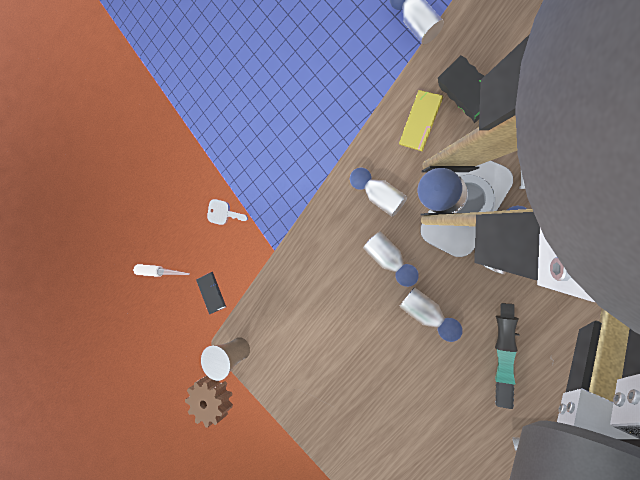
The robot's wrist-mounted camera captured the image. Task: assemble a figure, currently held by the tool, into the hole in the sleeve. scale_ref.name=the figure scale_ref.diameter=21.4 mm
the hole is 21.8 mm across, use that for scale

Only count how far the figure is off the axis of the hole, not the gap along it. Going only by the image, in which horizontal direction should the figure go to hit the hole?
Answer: Rightward
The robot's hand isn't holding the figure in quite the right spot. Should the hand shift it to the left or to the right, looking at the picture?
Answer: It should shift it to the right.
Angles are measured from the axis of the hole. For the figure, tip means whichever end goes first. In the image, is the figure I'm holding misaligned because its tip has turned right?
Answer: Yes
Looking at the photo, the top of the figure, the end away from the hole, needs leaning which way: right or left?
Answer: right
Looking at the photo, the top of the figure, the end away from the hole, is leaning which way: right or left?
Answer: left
